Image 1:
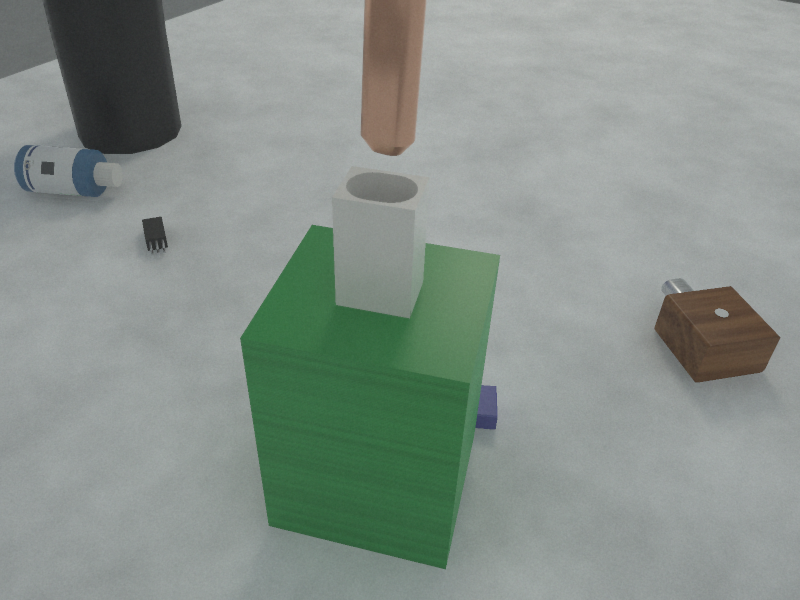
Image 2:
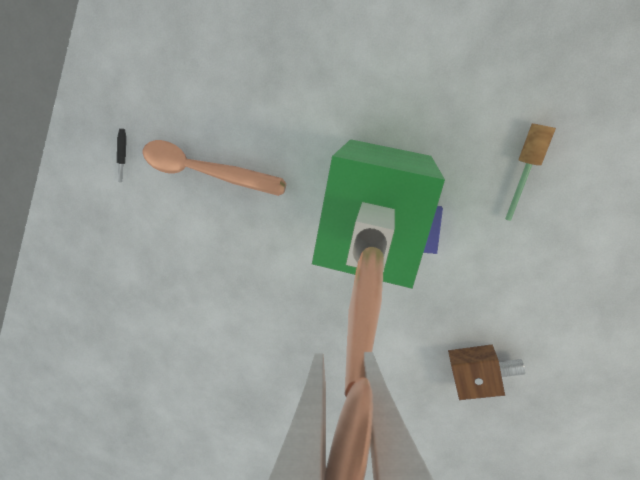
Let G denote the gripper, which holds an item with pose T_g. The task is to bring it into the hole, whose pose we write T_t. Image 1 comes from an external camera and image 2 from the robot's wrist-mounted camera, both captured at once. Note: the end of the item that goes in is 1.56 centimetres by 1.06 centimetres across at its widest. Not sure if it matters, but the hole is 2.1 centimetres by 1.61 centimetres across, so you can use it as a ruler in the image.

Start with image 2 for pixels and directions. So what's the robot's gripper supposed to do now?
Turn the item 9° counterclockwise, as seen from its rear end. Then guide it straight in.
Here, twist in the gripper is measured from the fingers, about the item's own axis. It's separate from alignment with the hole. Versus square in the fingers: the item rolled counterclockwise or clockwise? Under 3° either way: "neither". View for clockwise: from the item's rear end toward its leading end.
Clockwise
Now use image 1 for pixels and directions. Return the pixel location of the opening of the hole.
(382, 187)
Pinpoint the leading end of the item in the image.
(386, 149)
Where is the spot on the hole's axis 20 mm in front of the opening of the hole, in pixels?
(382, 122)
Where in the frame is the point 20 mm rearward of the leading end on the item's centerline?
(390, 80)
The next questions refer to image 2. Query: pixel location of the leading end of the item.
(370, 258)
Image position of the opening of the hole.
(369, 247)
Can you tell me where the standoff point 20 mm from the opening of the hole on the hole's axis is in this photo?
(366, 263)
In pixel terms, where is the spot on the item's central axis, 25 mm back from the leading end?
(367, 282)
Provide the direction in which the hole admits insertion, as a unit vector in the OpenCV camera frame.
[0.19, -0.33, 0.93]
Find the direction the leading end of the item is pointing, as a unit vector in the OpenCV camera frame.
[0.17, -0.36, 0.92]
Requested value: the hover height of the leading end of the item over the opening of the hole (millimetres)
11.3
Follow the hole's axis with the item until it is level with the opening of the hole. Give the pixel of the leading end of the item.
(372, 250)
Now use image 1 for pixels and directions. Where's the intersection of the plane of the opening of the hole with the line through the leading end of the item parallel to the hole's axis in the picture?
(386, 185)
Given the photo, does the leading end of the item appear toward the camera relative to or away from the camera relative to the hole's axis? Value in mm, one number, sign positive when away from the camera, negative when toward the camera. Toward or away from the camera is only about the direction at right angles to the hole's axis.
1.2
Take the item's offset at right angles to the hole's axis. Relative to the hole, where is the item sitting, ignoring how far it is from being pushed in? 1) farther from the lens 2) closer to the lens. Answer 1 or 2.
1
